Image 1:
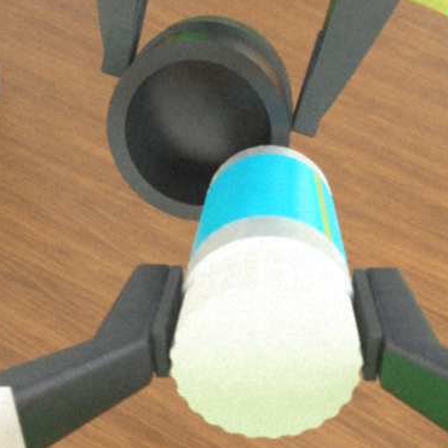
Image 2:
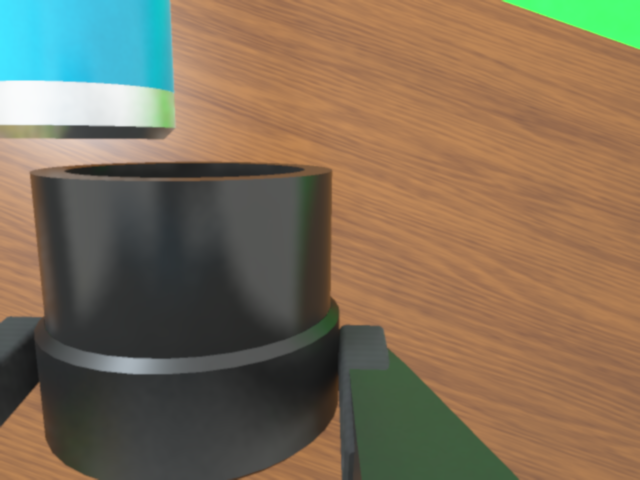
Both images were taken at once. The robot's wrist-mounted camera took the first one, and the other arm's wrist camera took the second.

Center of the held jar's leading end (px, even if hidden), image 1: (269,203)
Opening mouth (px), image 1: (198,137)
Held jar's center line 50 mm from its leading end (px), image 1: (267,312)
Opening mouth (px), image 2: (190,168)
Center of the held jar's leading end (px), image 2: (84,138)
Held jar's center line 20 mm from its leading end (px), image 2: (74,16)
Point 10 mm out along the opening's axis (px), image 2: (188,103)
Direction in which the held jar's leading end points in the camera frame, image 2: [-0.01, 0.98, 0.19]
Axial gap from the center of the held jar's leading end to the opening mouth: 4.4 mm
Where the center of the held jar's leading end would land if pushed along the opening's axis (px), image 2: (86,164)
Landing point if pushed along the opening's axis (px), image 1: (269,197)

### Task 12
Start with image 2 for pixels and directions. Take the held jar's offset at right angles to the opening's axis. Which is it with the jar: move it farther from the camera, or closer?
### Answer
Move it closer to the camera, 16.5 mm.

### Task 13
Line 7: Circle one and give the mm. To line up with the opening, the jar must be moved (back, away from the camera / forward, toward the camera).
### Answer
Forward, toward the camera, 16.5 mm

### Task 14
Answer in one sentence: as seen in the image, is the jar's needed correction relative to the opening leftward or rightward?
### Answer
Its needed correction is rightward.

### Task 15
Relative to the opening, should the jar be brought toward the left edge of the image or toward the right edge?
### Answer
It should be brought toward the right edge.

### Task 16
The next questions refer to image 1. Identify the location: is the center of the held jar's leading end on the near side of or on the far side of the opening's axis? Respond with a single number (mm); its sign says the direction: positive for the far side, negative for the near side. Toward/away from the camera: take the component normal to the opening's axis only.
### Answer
+11.9

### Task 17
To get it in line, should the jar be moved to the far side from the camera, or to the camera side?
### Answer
To the camera side, 11.9 mm.
